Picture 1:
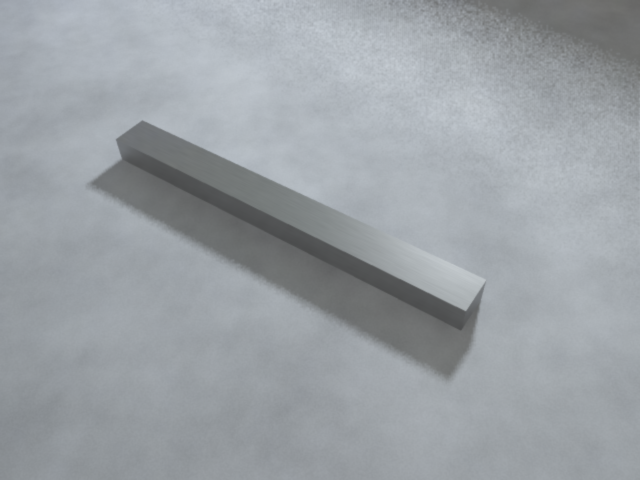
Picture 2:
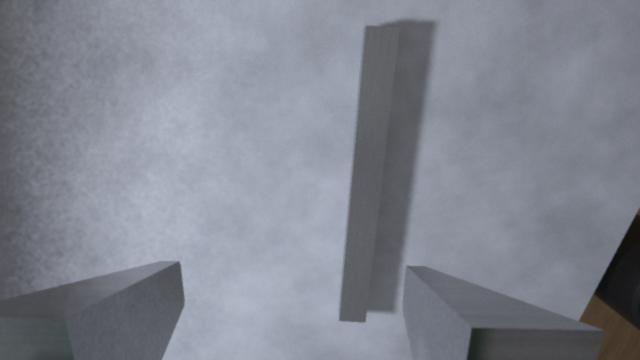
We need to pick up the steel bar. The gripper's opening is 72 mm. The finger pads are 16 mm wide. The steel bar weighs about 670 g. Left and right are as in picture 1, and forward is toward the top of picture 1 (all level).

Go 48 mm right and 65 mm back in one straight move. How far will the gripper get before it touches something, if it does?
All the way
